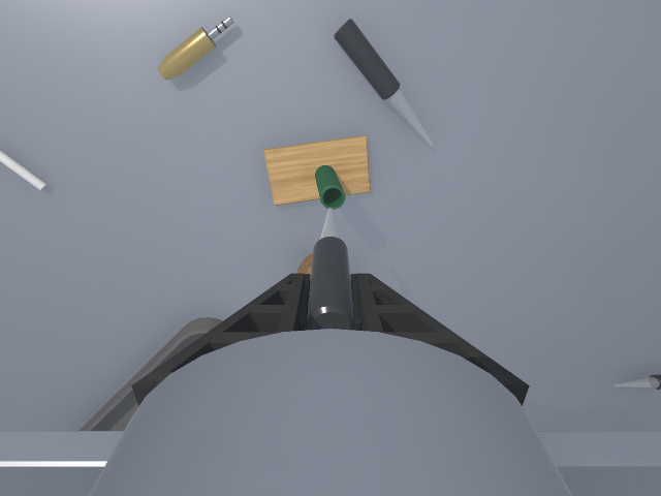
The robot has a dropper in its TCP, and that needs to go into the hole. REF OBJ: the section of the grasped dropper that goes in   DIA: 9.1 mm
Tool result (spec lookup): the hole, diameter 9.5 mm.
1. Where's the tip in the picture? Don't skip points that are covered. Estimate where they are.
[330, 209]
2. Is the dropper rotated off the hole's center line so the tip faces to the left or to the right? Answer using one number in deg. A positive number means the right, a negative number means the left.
6
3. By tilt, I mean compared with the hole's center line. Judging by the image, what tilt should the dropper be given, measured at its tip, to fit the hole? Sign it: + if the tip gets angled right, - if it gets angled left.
-6°
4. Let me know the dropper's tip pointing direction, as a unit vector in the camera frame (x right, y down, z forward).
[0.00, -0.46, 0.89]
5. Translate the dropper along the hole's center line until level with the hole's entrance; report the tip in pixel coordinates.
[327, 198]
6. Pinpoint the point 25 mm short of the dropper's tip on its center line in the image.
[330, 234]
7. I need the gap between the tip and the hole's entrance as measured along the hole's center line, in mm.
15.9
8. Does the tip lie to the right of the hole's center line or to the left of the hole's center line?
Left
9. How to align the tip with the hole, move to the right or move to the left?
Right
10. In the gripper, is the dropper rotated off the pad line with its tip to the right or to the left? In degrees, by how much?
0°
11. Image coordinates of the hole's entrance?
[332, 197]
